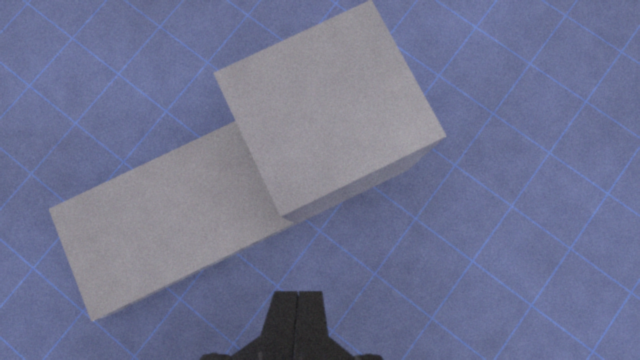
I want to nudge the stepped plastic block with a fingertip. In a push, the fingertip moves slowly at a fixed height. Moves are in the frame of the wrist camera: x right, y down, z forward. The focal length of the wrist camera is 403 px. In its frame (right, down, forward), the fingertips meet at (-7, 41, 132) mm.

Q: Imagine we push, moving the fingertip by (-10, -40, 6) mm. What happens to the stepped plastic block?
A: It slides along with almost no turn.

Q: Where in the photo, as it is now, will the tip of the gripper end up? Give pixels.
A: (269, 182)
